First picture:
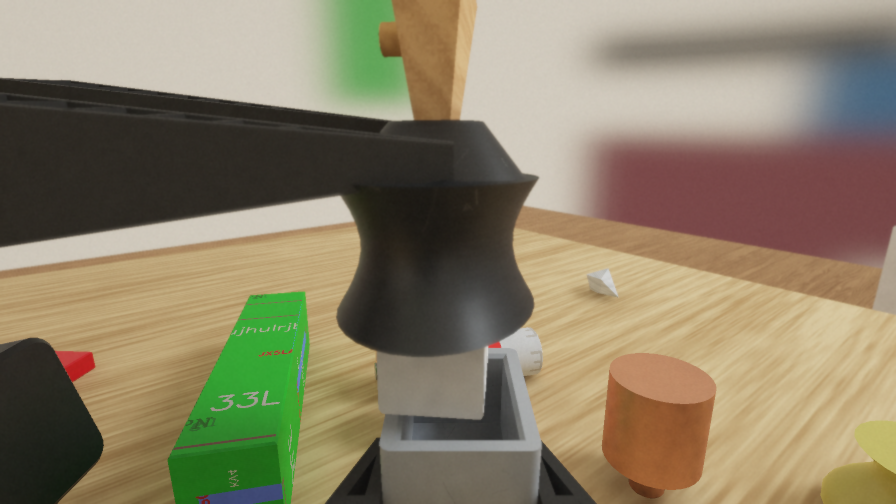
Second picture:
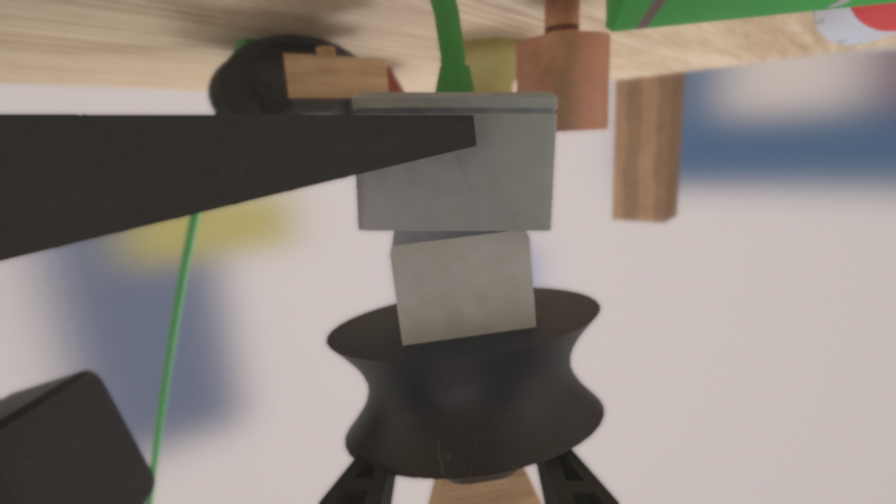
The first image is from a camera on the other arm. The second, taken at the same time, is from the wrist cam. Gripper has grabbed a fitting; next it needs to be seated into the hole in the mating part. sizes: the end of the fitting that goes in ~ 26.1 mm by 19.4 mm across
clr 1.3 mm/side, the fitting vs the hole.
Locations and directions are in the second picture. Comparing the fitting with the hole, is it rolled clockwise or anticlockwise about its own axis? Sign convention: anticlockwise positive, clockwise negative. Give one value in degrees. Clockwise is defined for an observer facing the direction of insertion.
-6
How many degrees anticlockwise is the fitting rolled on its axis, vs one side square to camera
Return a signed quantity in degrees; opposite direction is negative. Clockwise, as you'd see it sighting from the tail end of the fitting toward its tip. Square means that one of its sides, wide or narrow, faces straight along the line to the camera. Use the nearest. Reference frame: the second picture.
-5
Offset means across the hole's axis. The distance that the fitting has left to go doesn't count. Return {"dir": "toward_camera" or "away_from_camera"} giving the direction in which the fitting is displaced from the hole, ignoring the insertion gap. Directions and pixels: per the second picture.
{"dir": "toward_camera"}
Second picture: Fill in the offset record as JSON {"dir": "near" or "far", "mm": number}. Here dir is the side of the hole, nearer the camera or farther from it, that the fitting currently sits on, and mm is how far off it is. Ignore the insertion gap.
{"dir": "near", "mm": 4.0}
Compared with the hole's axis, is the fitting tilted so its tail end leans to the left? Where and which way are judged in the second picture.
no
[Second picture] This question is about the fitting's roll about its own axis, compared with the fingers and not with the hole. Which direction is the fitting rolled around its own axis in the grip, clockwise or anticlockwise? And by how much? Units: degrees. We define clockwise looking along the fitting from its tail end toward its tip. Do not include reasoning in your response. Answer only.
clockwise, 6°
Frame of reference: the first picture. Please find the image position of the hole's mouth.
[458, 390]
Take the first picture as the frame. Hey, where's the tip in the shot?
[439, 384]
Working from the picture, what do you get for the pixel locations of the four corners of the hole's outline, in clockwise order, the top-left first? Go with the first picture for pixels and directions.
[411, 355], [503, 355], [520, 437], [400, 437]
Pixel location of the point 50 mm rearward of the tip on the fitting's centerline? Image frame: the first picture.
[438, 139]
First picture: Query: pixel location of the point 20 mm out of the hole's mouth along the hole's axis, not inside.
[459, 303]
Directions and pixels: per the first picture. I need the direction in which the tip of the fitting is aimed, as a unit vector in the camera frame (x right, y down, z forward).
[0.00, 0.98, 0.21]
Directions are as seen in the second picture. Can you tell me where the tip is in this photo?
[454, 229]
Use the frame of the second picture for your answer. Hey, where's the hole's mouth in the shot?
[454, 218]
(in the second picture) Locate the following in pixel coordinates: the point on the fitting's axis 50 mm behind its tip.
[477, 444]
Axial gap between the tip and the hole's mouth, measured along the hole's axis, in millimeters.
1.6 mm
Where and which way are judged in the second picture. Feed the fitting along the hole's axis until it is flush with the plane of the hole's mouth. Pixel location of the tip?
[454, 221]
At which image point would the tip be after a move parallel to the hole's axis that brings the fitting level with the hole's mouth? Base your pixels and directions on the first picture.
[439, 390]
